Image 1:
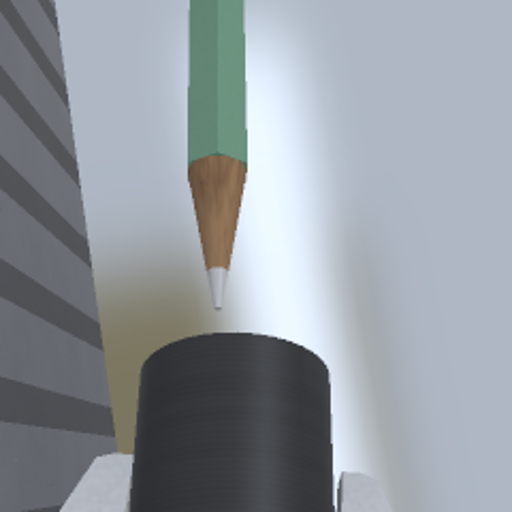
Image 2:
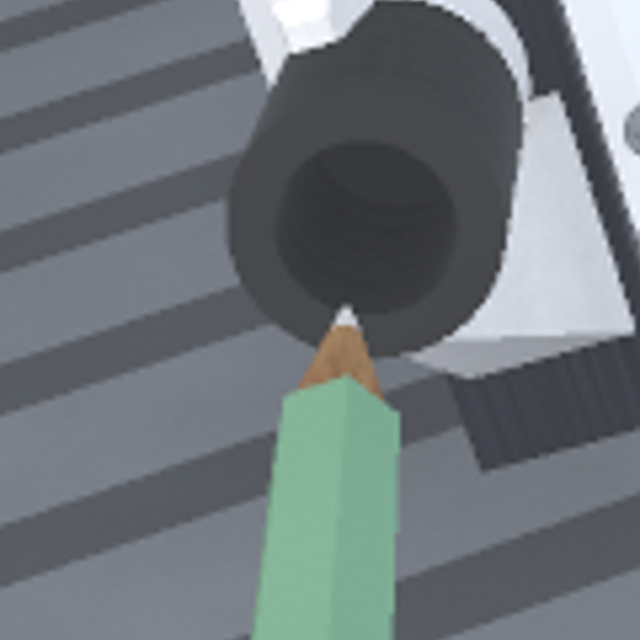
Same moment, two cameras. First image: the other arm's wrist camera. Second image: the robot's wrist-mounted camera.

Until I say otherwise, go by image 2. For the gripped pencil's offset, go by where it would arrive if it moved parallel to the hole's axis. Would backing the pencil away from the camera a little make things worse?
Yes
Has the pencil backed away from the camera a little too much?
Yes
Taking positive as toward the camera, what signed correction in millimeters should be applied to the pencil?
+2 mm
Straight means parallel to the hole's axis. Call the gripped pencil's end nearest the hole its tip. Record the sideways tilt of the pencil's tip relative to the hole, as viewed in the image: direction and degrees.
Left, 5°
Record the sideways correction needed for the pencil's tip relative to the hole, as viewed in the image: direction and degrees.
Right, 5°
